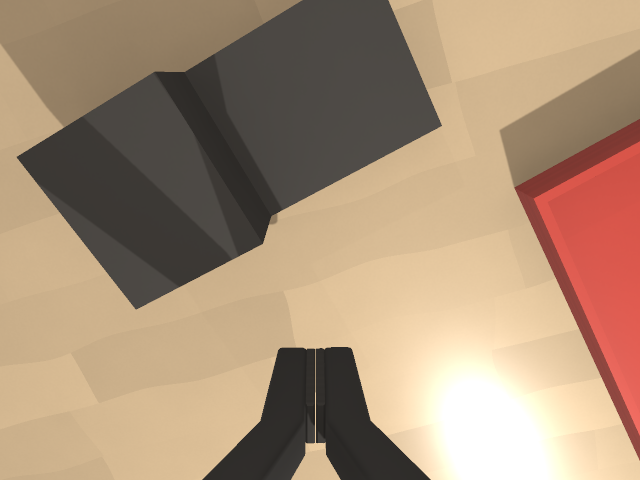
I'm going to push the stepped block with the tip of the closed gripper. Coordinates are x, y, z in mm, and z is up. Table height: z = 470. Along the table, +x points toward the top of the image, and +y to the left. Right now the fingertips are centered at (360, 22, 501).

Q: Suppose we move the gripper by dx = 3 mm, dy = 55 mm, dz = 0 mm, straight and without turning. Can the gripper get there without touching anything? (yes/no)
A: yes

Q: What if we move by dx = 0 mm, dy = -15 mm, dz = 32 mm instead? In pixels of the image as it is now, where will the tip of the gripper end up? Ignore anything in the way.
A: (383, 456)

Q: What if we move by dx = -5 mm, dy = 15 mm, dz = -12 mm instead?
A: (269, 356)

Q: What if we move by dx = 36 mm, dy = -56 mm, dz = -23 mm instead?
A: (496, 218)

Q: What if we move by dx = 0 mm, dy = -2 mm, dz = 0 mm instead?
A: (323, 365)

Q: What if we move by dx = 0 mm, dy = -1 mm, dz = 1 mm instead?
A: (319, 368)
